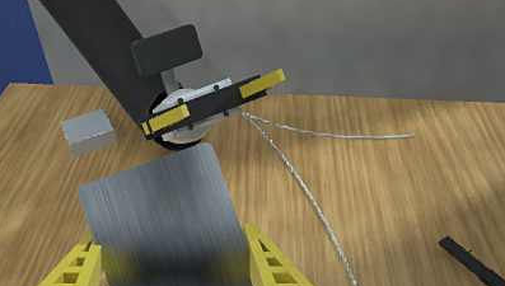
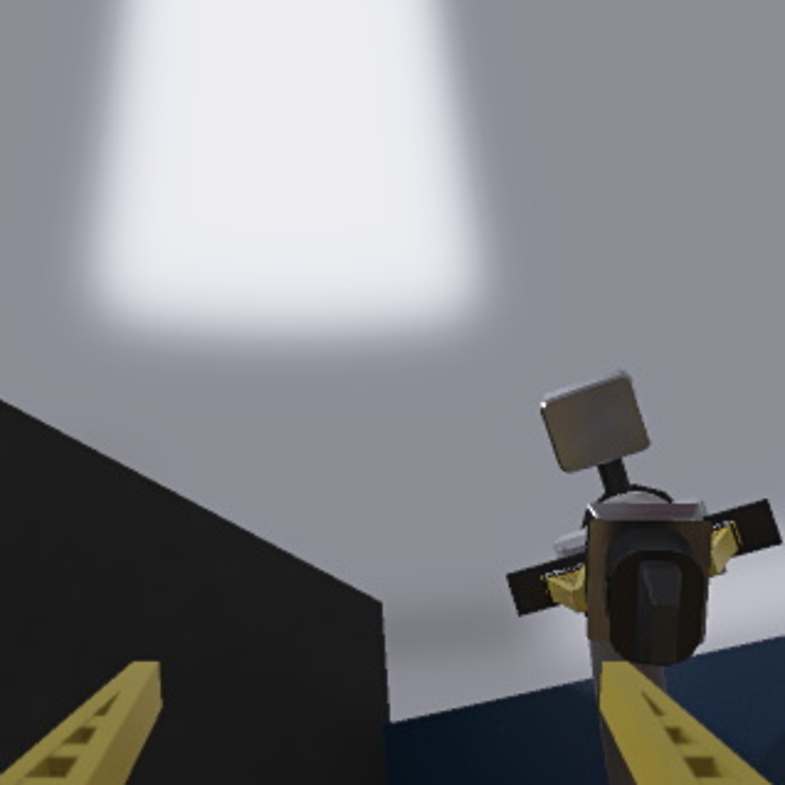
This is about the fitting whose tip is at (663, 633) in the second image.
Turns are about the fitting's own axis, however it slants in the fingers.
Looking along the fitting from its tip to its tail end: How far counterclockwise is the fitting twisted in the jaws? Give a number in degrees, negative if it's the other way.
-19
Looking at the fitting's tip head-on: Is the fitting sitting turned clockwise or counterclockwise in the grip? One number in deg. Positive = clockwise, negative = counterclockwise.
19
